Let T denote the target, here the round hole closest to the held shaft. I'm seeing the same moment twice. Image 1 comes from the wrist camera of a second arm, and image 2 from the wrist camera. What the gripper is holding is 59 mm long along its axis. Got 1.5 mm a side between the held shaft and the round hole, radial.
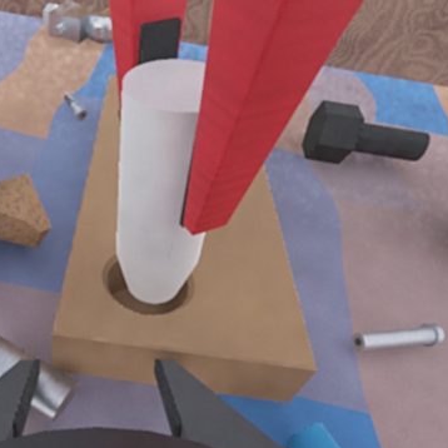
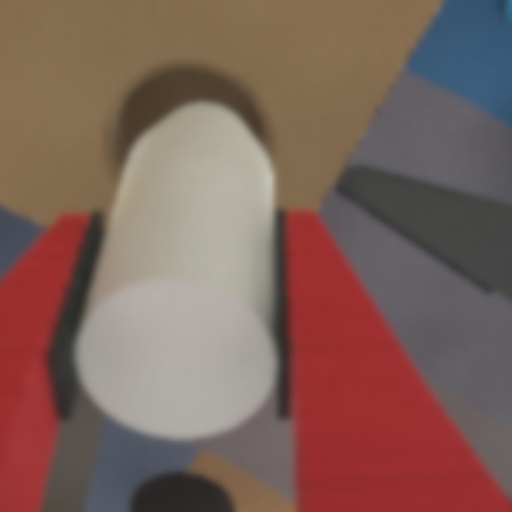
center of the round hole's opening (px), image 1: (148, 279)
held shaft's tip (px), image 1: (153, 283)
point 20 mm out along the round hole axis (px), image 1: (160, 229)
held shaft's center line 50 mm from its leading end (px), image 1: (174, 127)
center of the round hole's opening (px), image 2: (187, 145)
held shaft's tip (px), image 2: (203, 146)
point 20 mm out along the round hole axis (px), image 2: (180, 190)
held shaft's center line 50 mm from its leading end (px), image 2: (181, 318)
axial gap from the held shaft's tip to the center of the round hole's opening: 1 mm
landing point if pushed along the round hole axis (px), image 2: (203, 144)
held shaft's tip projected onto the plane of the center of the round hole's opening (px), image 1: (152, 285)
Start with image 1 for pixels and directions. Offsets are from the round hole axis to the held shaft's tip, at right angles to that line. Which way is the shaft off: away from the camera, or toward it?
toward
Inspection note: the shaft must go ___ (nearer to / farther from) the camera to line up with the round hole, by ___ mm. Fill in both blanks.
Farther from, 2 mm
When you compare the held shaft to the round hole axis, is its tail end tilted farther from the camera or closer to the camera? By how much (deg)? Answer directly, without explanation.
closer, 2 degrees
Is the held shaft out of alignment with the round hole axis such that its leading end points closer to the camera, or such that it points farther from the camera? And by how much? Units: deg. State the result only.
farther, 2 degrees
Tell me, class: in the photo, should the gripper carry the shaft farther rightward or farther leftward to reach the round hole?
It should carry it farther leftward.
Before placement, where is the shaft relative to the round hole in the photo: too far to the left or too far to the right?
It's too far to the right.
